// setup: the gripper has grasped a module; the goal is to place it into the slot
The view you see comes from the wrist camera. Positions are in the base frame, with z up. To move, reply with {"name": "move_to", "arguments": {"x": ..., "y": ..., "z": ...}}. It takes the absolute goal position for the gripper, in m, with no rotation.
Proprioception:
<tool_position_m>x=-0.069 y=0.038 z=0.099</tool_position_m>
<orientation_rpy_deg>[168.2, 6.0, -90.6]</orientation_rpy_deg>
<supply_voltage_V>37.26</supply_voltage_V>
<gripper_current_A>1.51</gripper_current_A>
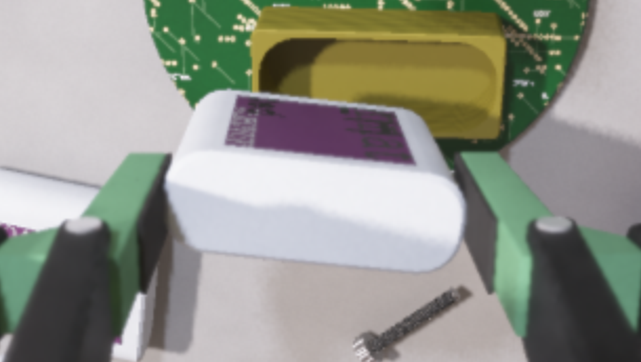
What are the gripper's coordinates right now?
x=-0.069 y=0.038 z=0.099
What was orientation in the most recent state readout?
[168.2, 6.0, -90.6]
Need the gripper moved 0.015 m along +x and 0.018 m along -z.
{"name": "move_to", "arguments": {"x": -0.054, "y": 0.038, "z": 0.081}}
